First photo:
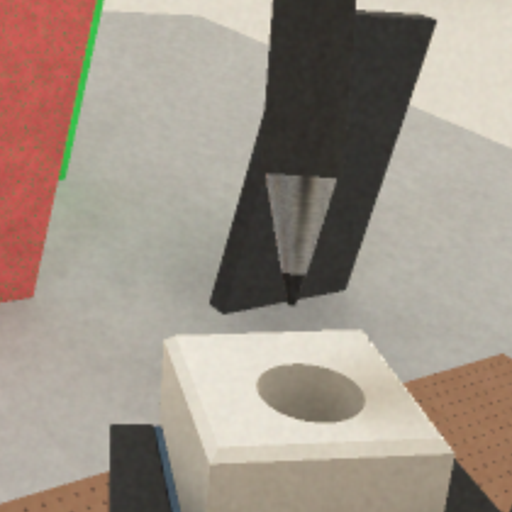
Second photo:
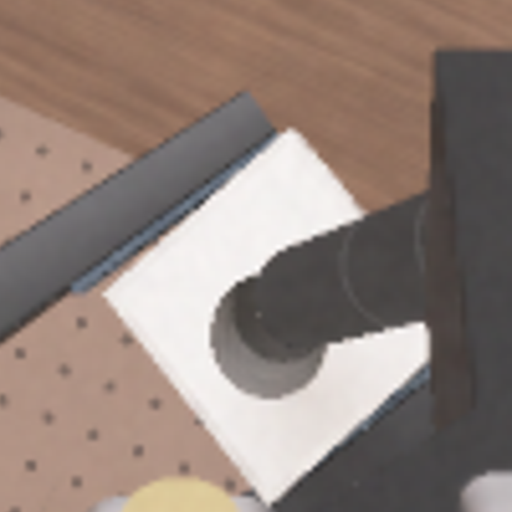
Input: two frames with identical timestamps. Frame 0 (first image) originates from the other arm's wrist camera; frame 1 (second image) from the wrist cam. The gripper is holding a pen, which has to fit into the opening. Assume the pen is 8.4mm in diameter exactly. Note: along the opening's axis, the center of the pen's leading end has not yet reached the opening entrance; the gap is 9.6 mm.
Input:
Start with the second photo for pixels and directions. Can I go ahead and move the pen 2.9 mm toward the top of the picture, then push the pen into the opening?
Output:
Not yet. That move goes the wrong way. Swing the pen's back end 18° left and 8° toward the bottom of the picture, pivoting on its leading end. Shift the pen 2.9 mm toward the bottom of the picture. Then guide it straight in.
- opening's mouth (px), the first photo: (310, 391)
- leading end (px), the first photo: (291, 305)
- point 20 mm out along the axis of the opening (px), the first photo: (330, 218)
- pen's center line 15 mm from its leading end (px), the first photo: (302, 161)
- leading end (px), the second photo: (259, 310)
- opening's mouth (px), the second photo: (268, 335)
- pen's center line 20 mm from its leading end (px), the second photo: (324, 289)
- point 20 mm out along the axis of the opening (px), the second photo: (259, 355)
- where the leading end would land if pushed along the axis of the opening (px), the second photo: (263, 303)
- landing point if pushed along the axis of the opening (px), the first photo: (283, 385)

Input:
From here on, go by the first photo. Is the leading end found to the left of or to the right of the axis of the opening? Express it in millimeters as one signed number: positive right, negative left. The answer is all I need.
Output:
-2.9
